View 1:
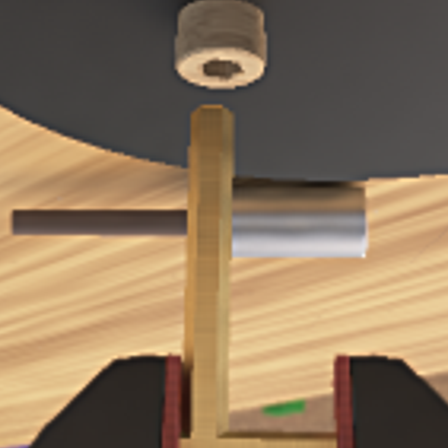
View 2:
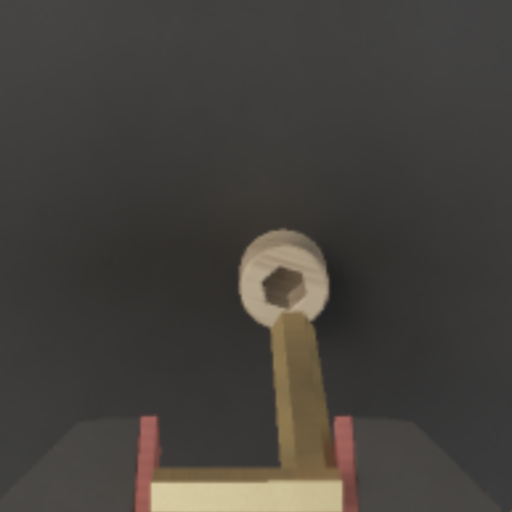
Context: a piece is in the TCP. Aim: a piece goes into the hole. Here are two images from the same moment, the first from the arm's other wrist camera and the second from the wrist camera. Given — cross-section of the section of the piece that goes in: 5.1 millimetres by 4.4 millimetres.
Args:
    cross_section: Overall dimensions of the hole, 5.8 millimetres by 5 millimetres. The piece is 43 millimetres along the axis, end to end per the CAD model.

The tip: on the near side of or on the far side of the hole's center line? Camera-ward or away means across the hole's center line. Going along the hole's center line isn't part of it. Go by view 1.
Near side

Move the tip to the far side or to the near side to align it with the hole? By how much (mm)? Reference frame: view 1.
Far side, 2 mm

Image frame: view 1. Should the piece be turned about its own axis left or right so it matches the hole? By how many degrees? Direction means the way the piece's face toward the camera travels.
Right, 18°

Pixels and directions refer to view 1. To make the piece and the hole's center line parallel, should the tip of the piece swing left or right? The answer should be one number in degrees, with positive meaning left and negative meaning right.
1

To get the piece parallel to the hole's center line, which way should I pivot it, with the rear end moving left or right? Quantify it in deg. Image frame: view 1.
Right, 1°
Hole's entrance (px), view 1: (220, 70)
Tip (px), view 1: (212, 111)
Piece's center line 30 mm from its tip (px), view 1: (206, 357)
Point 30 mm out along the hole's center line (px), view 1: (216, 305)
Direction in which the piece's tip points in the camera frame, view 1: [0.01, -0.92, 0.39]
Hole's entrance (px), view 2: (284, 289)
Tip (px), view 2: (292, 327)
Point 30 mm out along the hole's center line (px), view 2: (293, 385)
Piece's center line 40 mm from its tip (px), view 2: (311, 493)
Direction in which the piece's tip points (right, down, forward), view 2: [0.00, -0.28, 0.96]
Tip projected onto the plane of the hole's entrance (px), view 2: (290, 308)
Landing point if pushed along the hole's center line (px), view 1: (213, 61)
